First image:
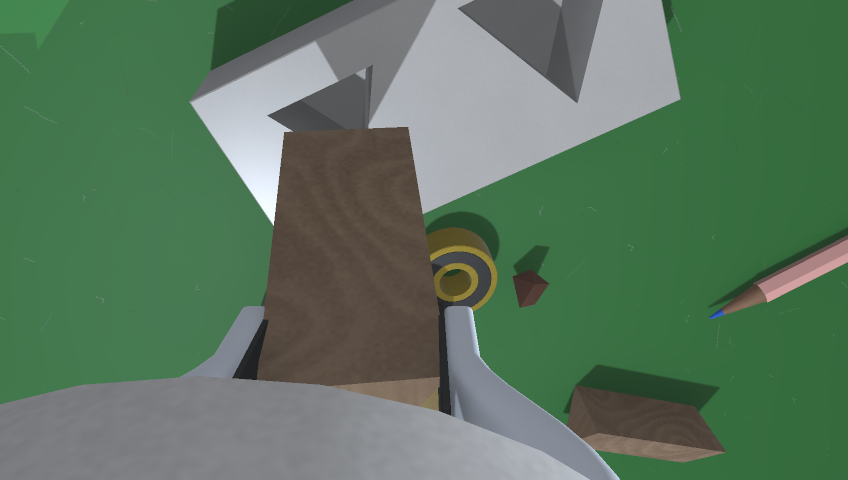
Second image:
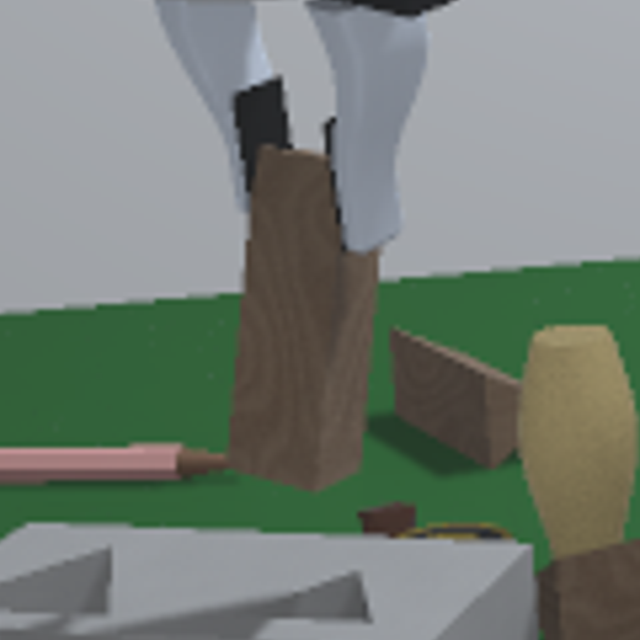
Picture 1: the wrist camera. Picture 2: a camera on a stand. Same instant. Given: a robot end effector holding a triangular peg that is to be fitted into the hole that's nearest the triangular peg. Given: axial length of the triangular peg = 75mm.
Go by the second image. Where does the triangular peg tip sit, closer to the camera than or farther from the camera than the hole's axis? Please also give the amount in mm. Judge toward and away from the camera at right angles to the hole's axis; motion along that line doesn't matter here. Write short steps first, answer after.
The second image: tip at (300, 477), hole at (321, 602)
The first image: tip at (349, 158), hole at (335, 120)
Let g be the gap along the axis, d the offset away from the second image's camera, and s the offset to the right in the second image
s ≈ -1.9 mm
In the second image it looks 29.0 mm out along the axis: 0.94 g + 0.35 d = 29.0
In the first image it looks 3.6 mm across the axis (right is positive): 0.83 d - 0.56 s = 3.6
Solving: g = 29.7 mm, d = 3.1 mm
So: 3.1 mm farther
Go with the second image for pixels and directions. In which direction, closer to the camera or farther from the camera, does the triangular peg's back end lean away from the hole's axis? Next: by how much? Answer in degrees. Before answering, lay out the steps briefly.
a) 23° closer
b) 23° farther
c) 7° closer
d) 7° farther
If it were straight, the triangular peg would be seen about 72° from end-on
It's seen about 79° from end-on
Its back end leans 79 - 72 = 7° farther from the camera, so its tip points closer to the camera
So: d
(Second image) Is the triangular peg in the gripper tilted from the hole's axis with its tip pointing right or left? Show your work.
Tip at (300, 477)
50 mm back along its center line: (320, 262)
If it were straight, that would be at (280, 268)
The difference has a component of 40.1 px right
At about 4.49 px/mm, that's 40.1 / 4.49 = 8.9 mm
Its back end leans asin(8.9 / 50) = 10° that way, so its tip points left
So: left
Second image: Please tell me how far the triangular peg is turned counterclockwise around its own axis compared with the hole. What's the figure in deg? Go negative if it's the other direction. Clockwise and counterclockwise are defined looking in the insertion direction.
-23
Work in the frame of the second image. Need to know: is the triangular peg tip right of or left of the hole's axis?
left
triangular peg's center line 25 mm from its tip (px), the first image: (351, 220)
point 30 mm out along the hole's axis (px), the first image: (335, 158)
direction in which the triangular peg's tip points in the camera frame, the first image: [-0.11, -0.68, 0.72]
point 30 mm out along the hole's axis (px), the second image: (309, 479)
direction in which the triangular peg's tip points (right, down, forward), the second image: [-0.10, 1.00, 0.02]
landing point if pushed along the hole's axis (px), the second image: (312, 598)
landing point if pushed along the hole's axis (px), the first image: (347, 120)
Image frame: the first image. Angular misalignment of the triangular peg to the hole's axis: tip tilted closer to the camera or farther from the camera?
closer
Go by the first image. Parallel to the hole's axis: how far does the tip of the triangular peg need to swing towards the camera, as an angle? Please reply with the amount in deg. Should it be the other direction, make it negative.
-13
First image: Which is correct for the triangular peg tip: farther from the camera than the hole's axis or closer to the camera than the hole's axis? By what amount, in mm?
0.2 mm farther
